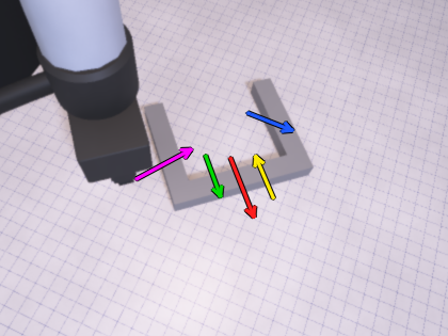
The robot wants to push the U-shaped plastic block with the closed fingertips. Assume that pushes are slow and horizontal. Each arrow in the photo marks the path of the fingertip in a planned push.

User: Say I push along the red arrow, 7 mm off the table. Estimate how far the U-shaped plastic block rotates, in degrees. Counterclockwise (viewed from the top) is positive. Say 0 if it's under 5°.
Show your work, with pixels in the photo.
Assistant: The push goes from (230, 158) to (253, 216).
In the photo, it goes mostly down.
The center of mass is at (230, 152).
The push's line passes through the center of mass.
Pushing down, through the center of mass, slides it with almost no turn.
Answer: 0
